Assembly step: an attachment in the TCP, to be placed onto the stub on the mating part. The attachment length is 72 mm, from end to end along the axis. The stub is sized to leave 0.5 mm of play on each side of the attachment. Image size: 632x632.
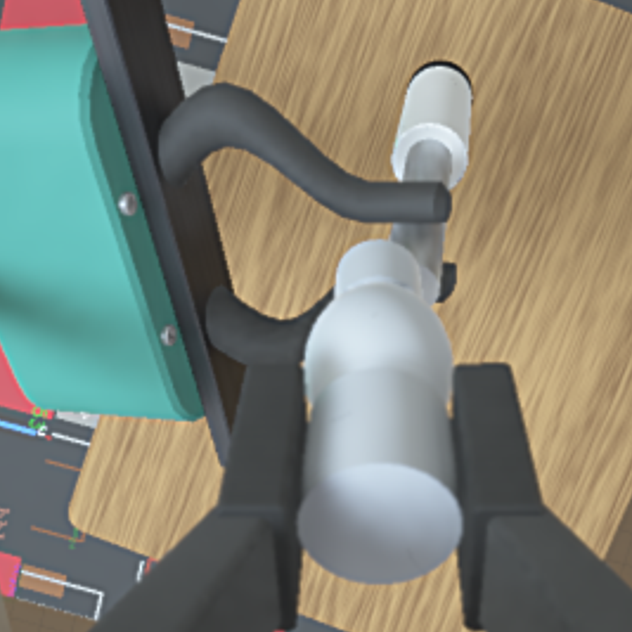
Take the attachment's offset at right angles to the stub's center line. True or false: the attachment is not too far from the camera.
True

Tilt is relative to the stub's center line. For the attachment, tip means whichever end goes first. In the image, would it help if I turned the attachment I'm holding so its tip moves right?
Yes

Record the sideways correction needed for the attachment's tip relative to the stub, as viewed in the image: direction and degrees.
Right, 6°

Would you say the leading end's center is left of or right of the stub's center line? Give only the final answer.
Left

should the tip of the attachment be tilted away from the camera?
no

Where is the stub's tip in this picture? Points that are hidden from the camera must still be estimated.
(409, 289)

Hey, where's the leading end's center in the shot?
(378, 277)

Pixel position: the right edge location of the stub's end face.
(438, 294)

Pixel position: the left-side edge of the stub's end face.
(379, 283)

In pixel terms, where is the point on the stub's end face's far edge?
(404, 313)

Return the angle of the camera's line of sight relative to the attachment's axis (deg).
27

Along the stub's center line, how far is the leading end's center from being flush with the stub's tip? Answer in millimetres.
1.9 mm

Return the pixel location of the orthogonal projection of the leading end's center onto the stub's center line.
(408, 293)

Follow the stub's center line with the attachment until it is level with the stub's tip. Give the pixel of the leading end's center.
(379, 272)
